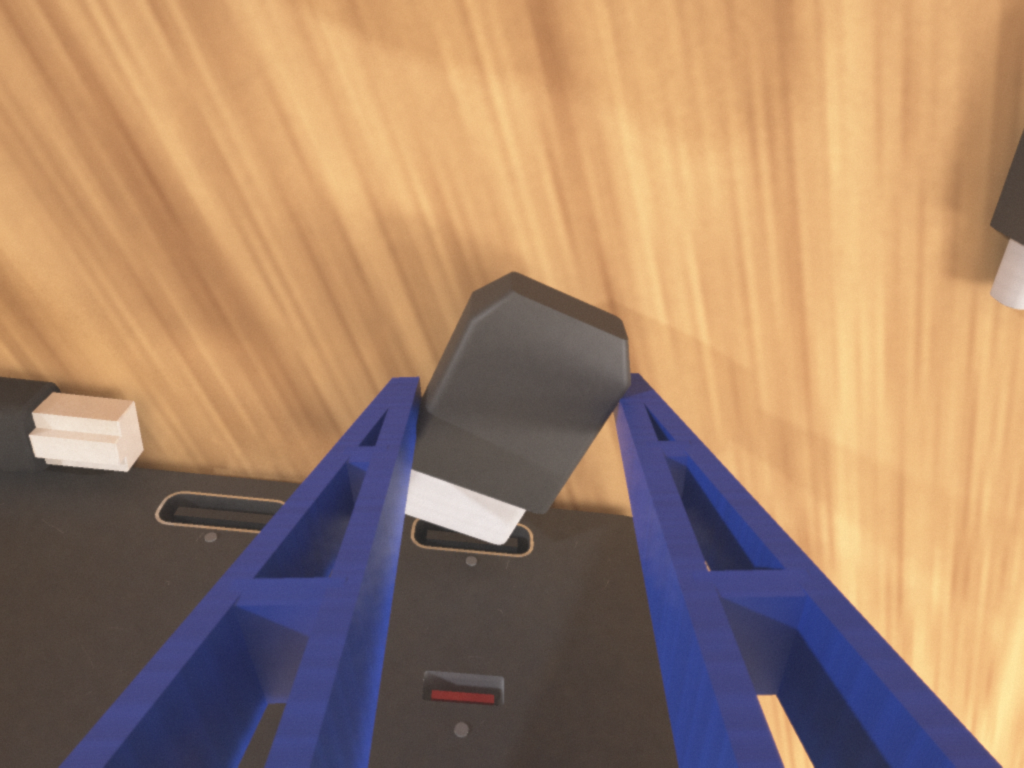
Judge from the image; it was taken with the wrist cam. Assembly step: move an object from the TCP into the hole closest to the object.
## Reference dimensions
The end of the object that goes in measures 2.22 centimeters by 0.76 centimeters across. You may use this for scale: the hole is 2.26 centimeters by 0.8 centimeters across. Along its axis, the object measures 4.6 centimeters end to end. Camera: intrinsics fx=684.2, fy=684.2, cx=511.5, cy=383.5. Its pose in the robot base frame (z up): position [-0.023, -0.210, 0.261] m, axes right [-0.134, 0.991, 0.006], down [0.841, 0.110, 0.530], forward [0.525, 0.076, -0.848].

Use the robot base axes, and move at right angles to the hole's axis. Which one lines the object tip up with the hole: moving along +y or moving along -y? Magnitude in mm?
+y, 4.7 mm
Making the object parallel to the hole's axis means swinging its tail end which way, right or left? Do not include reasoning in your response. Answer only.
left
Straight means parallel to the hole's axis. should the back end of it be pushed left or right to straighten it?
left
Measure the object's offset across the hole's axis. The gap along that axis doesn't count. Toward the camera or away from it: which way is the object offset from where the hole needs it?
Toward
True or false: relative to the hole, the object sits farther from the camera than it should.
False
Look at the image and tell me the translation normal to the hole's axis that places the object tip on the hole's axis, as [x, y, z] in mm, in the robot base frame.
[0.0, 4.7, -4.7]
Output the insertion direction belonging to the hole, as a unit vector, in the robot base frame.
[1.00, 0.00, 0.00]
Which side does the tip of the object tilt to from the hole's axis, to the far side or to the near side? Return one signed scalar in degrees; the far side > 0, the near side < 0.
-1
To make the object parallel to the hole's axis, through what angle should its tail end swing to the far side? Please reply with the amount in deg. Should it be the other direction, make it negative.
-1
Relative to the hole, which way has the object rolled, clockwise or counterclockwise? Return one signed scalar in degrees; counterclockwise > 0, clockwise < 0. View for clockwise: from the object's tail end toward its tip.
0
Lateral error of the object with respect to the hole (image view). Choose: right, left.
Left
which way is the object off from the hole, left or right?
left
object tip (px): (451, 515)
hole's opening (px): (472, 535)
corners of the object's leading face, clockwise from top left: (396, 481), (506, 519), (506, 548), (390, 509)
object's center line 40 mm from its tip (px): (551, 337)
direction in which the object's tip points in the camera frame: [-0.43, 0.77, 0.47]
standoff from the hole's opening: 9.2 mm
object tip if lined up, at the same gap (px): (477, 500)
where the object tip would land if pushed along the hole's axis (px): (446, 551)
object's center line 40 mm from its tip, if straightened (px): (474, 318)
